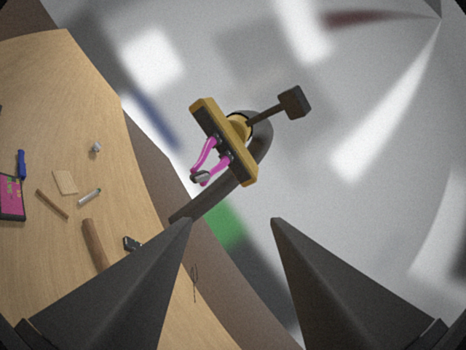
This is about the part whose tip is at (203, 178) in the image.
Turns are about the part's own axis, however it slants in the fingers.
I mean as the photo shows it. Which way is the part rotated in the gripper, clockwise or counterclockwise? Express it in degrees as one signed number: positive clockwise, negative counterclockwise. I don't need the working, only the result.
18
